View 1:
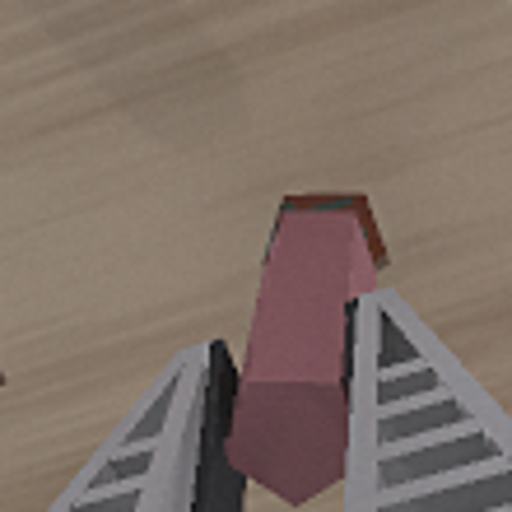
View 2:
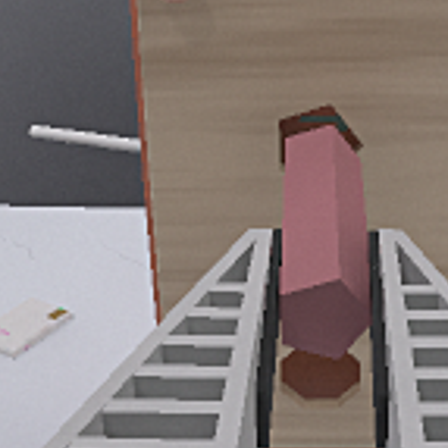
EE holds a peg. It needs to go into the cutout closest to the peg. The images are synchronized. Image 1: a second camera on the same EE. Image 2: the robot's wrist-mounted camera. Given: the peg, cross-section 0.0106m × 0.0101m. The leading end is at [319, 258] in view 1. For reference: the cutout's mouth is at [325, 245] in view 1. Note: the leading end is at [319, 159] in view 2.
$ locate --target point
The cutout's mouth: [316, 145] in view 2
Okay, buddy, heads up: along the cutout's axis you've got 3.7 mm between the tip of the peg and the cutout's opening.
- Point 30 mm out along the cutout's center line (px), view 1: [326, 400]
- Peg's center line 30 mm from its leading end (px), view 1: [300, 397]
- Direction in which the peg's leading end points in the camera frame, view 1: [0.04, -0.39, 0.92]
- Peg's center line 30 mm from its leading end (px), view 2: [322, 282]
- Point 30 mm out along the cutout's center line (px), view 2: [312, 245]
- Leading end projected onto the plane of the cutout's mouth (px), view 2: [319, 149]
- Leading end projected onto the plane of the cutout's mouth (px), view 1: [319, 241]
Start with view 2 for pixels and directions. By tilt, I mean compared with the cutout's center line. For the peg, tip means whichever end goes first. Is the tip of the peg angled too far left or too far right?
Too far left
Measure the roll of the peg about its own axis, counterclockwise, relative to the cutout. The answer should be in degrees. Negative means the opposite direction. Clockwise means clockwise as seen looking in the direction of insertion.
-1
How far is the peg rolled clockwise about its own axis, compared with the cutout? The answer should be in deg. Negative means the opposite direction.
1
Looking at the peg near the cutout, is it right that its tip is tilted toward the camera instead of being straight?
Yes
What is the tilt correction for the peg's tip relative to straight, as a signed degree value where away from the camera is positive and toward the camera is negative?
+4°
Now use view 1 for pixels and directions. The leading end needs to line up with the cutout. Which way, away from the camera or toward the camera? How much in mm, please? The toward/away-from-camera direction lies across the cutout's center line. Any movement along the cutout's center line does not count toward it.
Away, 0.3 mm
